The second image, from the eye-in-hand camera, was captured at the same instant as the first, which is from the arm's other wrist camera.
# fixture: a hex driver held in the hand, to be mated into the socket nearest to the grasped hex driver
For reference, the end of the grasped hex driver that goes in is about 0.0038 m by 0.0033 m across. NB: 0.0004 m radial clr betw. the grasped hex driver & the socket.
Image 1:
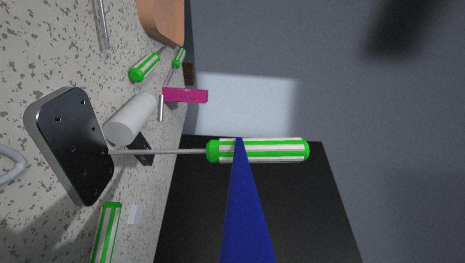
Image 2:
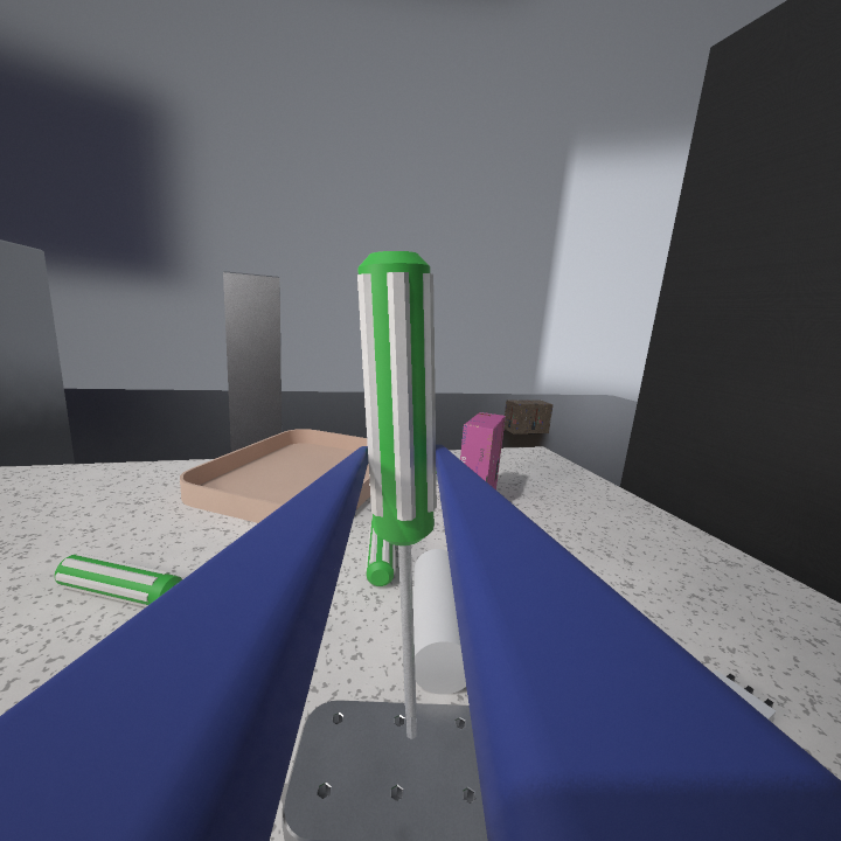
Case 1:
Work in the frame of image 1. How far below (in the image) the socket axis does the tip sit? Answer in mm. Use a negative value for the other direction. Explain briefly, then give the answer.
Tip at (109, 152), socket at (73, 148)
Gap along the axis ≈ 24.8 mm
Pushed straight in, it lands at (76, 150)
Its miss has a component of 2.0 px down in the image
Scale that way ≈ 1.32 px/mm
Offset = 2.0 / 1.32 = 1.5 mm
So: 1.5
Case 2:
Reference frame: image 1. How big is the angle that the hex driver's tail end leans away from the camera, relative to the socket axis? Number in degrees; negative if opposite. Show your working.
If it were straight, the hex driver would be seen about 61° from end-on
It's seen about 57° from end-on
Its tail end leans 61 - 57 = 4° toward the camera, so its tip points away from the camera
So: -4
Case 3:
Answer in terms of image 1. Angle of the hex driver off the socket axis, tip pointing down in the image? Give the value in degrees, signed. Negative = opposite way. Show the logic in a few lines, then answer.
Tip at (109, 152)
50 mm back along its center line: (172, 151)
If it were straight, that would be at (173, 155)
The difference has a component of 3.9 px up in the image
At about 1.27 px/mm, that's 3.9 / 1.27 = 3.1 mm
Its tail end leans asin(3.1 / 50) = 4° that way, so its tip points down in the image
So: 4
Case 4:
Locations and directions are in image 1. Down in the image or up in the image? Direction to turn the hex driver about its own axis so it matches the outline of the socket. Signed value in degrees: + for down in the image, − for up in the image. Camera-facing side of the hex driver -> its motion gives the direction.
0
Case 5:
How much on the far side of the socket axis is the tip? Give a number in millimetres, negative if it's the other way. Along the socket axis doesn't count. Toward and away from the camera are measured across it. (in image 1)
3.7
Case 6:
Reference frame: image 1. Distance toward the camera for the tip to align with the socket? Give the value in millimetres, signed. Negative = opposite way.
3.7
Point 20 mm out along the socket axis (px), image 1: (100, 149)
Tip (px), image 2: (411, 734)
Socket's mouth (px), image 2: (397, 792)
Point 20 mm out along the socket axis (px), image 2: (400, 749)
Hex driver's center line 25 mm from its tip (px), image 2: (409, 676)
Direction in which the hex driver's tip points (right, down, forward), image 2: [0.02, 0.97, 0.26]
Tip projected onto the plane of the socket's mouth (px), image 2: (407, 787)
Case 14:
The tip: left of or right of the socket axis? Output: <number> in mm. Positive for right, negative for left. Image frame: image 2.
3.5
